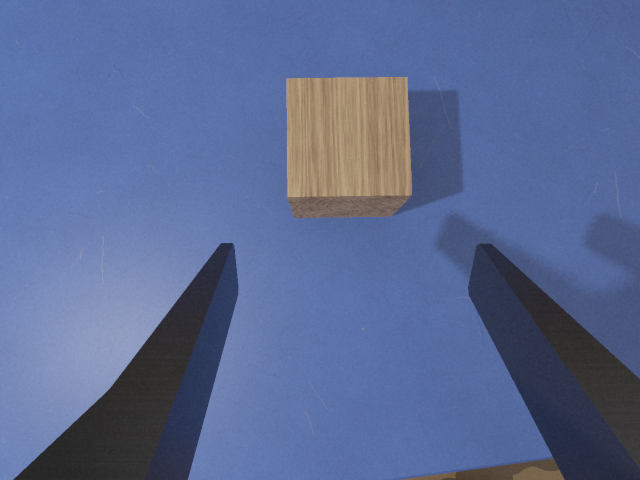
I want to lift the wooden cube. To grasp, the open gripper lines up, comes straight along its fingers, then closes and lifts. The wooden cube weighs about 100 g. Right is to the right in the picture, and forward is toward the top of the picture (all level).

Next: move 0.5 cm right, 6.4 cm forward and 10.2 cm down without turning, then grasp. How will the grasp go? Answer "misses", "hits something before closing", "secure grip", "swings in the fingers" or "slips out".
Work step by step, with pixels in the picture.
Open fingertips: (285, 154) and (406, 154)
Their height above the table: 2.6 cm
Way in: clear.
The fingers overlap it by 4.1 cm from their tips.
Width at the pads: 5.5 cm
Once gripped, the pads press on it head-on.
Weight: about 100 g
Center of mass: (344, 155)
The pads can hold that.
Answer: secure grip

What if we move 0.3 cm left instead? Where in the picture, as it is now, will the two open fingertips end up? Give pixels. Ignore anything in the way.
(225, 266) and (461, 267)

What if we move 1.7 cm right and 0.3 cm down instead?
(300, 267) and (529, 267)

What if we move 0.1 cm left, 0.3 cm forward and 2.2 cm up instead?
(214, 249) and (503, 249)

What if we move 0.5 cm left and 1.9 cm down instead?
(232, 270) and (434, 270)

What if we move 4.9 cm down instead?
(260, 274) and (426, 274)
